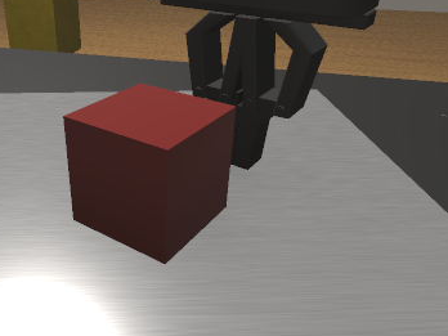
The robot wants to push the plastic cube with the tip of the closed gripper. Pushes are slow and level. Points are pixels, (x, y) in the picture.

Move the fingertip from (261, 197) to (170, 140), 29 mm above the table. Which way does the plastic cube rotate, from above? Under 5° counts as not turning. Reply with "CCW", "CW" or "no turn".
CCW
